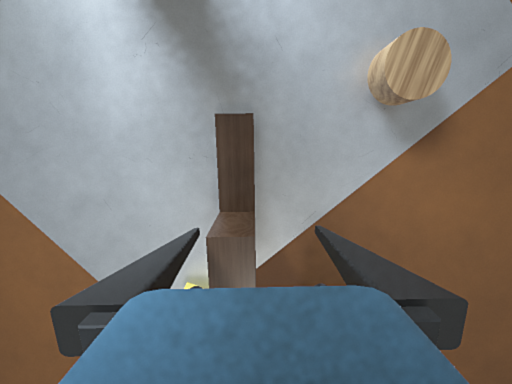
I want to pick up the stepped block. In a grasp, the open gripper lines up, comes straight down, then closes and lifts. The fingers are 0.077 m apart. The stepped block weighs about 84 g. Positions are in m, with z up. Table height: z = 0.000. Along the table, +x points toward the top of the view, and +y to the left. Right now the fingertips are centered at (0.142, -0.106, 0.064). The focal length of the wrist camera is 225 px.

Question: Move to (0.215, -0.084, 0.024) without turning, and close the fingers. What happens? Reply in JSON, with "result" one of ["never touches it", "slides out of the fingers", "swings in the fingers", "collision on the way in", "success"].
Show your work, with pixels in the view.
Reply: Open fingertips: (179, 123) and (278, 121)
Their height above the table: 0.024 m
Way in: clear.
Between the pads: nothing. They close 0.011 m short of it.
Answer: {"result": "never touches it"}

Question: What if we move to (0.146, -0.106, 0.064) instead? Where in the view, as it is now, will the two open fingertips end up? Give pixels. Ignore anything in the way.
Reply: (199, 225) and (315, 222)

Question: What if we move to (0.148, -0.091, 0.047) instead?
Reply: (185, 214) and (289, 212)
